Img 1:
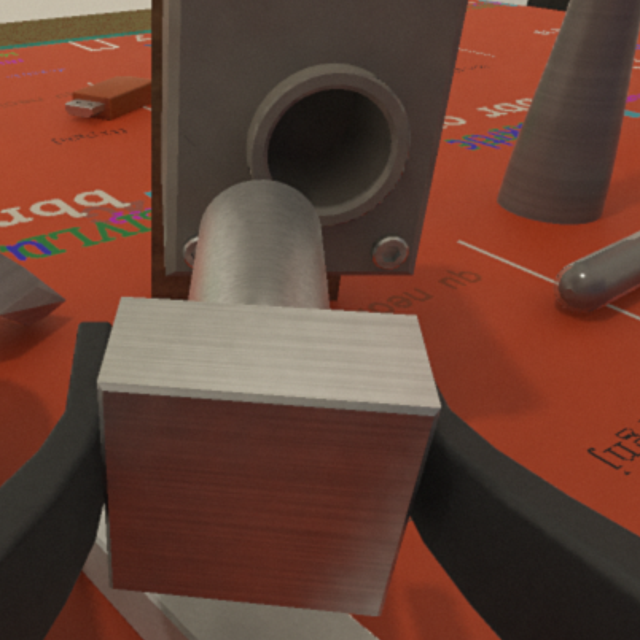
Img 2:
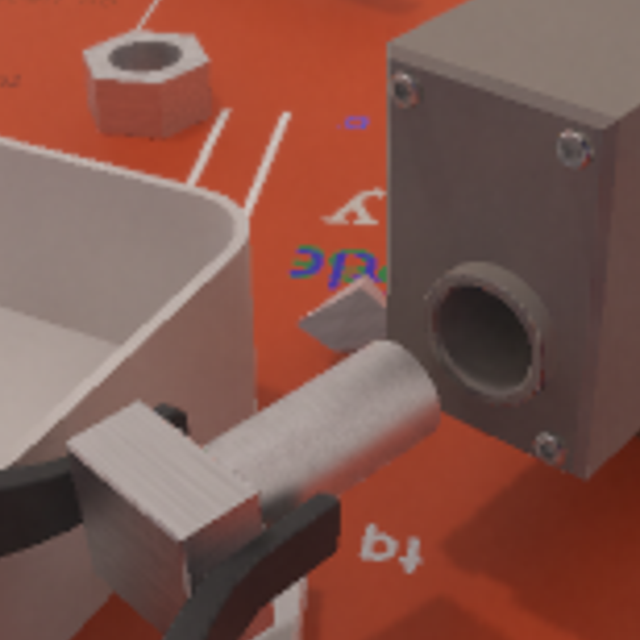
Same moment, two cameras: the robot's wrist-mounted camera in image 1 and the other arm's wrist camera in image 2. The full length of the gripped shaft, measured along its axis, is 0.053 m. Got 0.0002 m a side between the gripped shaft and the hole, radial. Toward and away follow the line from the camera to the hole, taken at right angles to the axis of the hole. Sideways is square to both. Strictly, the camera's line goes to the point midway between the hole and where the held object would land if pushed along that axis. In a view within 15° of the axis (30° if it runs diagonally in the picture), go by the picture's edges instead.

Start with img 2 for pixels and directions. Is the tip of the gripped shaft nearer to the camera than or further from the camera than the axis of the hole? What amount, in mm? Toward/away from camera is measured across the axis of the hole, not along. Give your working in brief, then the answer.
Img 2: leading end at (401, 388), hole at (481, 341)
Img 1: leading end at (259, 236), hole at (329, 153)
Let g be the gap along the axis, d the offset away from img 2's camera, and s the offset downward in img 2
s ≈ -1.5 mm
In img 2 it looks 14.5 mm out along the axis: 0.74 g + 0.67 d = 14.5
In img 1 it looks -14.3 mm across the axis (right is positive): -0.97 d + 0.25 s = -14.3
Solving: g = 6.6 mm, d = 14.4 mm
So: Further, 14.4 mm
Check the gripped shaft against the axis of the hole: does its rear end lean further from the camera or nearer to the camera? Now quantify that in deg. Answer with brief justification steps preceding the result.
If it were straight, the gripped shaft would be seen about 51° from end-on
It's seen about 59° from end-on
Its rear end leans 59 - 51 = 8° further from the camera, so its leading end points nearer to the camera
So: Further, 8°
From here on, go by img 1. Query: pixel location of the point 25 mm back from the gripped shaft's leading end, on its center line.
(256, 335)
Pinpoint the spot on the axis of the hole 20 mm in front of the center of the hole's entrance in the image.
(362, 204)
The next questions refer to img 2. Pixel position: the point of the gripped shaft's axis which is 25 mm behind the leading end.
(281, 466)
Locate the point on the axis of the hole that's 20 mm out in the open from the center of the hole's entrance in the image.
(399, 402)
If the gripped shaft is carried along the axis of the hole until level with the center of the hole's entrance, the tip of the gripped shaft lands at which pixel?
(427, 369)
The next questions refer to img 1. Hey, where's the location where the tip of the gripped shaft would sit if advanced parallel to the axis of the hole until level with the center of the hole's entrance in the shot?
(254, 218)
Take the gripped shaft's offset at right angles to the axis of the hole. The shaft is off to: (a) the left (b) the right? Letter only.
a
